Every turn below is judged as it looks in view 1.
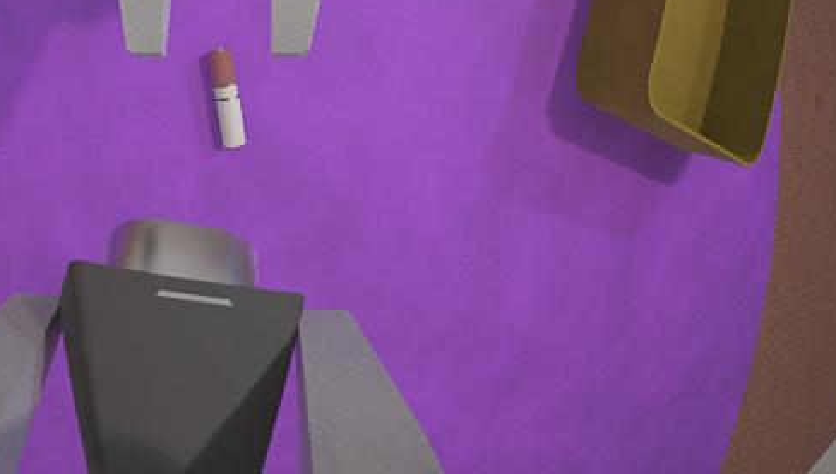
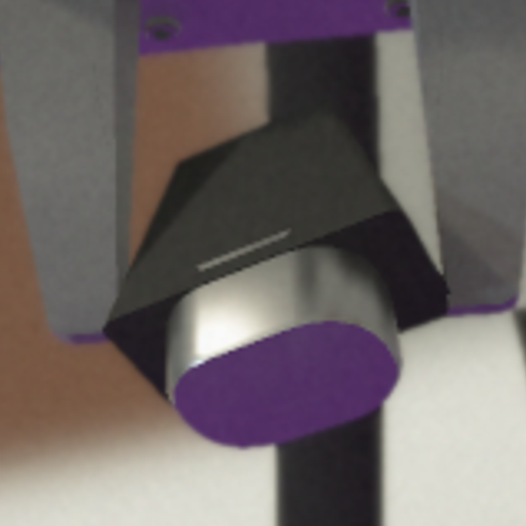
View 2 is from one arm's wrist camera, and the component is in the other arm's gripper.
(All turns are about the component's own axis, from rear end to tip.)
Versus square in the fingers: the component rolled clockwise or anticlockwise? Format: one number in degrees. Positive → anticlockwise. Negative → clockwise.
-19
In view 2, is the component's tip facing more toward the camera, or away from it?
toward
